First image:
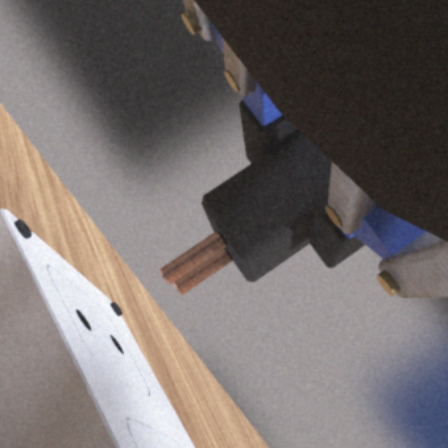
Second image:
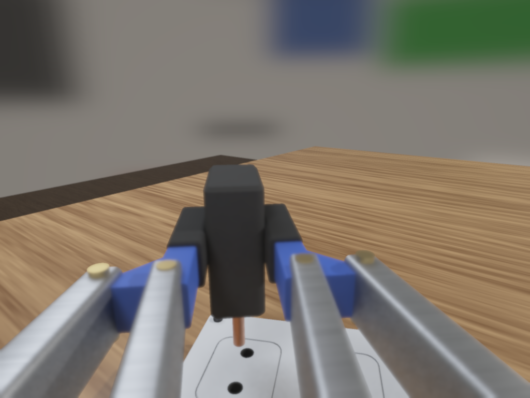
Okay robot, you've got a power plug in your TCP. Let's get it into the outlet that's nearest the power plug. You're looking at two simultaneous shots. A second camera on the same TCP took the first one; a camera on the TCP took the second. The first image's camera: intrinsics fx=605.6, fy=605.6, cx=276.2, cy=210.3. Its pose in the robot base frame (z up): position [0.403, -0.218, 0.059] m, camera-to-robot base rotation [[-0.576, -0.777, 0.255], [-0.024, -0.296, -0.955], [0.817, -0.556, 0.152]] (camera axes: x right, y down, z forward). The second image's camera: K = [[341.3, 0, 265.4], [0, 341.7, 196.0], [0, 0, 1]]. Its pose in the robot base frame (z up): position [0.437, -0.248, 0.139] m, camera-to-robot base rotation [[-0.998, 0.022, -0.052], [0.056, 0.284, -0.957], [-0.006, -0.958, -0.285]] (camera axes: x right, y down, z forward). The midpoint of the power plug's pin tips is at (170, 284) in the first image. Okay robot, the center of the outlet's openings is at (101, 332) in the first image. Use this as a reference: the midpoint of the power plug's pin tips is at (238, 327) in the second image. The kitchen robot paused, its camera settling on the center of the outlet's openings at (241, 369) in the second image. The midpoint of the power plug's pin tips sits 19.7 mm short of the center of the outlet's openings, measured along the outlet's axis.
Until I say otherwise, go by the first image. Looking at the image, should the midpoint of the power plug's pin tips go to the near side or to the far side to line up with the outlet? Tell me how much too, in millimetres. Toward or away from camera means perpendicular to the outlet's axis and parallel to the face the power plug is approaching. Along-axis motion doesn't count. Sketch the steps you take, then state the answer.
The first image: tip at (170, 284), outlet at (101, 332)
The second image: tip at (238, 327), outlet at (241, 369)
Let g be the gap along the axis, d the offset away from the first image's camera, and s the offset downward in the first image
s ≈ -0.4 mm
In the first image it looks 19.5 mm out along the axis: 0.98 g + 0.19 d = 19.5
In the second image it looks 15.0 mm out along the axis: 0.73 g + 0.67 d + 0.15 s = 15.0
Solving: g = 19.7 mm, d = 1.0 mm
Answer: Near side, 1.0 mm

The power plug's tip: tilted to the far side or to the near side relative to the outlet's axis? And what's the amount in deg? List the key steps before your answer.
If it were straight, the power plug would be seen about 87° from end-on
It's seen about 87° from end-on
Its rear end leans 87 - 87 = 0°
Answer: 0°

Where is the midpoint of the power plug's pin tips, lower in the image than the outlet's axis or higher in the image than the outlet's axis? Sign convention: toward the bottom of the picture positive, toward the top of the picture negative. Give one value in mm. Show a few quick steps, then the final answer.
Tip at (170, 284), outlet at (101, 332)
Gap along the axis ≈ 19.7 mm
Pushed straight in, it lands at (101, 331)
Its miss has a component of 1.5 px toward the top of the picture
Scale that way ≈ 4.19 px/mm
Offset = 1.5 / 4.19 = 0.4 mm
Answer: -0.4

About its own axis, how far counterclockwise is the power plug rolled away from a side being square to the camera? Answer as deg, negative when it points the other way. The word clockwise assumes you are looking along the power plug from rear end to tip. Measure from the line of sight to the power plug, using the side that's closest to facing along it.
-12

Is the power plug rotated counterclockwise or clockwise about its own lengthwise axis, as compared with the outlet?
Counterclockwise

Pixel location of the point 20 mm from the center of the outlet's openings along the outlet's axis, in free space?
(172, 284)

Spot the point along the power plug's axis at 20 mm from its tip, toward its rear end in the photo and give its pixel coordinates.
(238, 237)

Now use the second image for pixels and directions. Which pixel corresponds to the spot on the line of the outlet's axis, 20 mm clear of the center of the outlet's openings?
(240, 328)

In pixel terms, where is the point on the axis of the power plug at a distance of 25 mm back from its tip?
(236, 271)

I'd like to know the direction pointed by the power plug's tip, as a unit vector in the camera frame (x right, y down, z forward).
[0.01, 0.96, 0.29]

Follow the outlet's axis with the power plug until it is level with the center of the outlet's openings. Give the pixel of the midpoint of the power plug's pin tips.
(240, 367)

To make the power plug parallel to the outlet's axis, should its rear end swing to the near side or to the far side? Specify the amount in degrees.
0°
